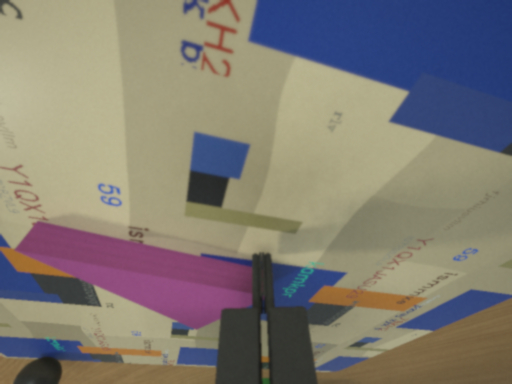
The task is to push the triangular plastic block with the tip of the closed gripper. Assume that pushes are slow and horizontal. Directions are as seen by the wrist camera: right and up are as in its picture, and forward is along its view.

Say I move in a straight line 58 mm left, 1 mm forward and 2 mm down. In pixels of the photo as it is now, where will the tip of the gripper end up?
[143, 266]

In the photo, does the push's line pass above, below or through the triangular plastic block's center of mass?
Above it

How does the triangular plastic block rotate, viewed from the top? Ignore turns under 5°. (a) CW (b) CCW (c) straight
b

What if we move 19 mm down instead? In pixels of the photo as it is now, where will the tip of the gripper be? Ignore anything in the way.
[261, 301]
